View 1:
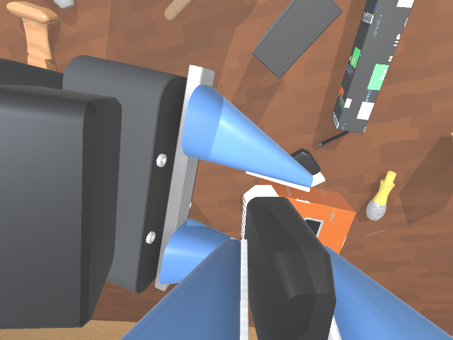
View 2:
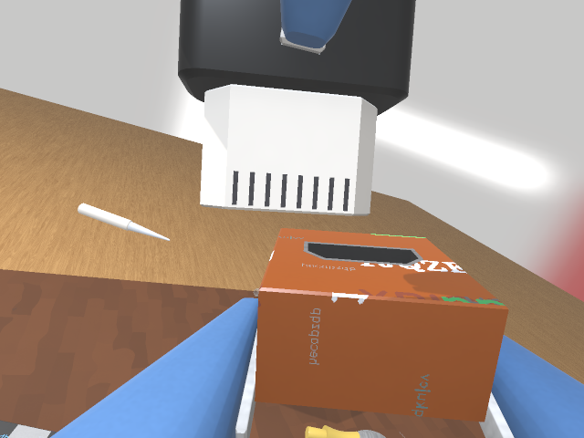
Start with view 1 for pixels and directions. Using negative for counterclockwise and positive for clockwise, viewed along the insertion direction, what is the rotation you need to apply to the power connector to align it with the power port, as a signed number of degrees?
+9.6°
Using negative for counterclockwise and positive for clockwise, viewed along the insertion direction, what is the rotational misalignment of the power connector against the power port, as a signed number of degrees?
-9.6°
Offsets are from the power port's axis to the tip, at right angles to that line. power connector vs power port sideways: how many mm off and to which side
12 mm, left
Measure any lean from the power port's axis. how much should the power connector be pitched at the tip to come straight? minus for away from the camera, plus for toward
-4.3°
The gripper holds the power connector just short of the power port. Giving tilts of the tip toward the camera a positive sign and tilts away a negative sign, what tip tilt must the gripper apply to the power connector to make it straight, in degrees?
-4.3°
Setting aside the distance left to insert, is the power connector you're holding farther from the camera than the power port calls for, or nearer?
Nearer
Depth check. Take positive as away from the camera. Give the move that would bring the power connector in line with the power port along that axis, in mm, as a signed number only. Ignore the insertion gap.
+21
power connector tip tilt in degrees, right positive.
-8.4
